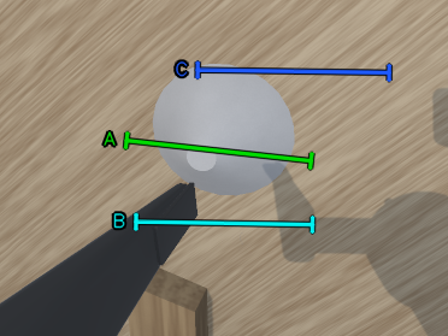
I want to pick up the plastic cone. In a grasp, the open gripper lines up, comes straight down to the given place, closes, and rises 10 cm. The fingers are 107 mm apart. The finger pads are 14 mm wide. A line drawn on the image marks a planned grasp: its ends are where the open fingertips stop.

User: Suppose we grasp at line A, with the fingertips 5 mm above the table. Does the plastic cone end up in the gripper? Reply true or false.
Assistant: false
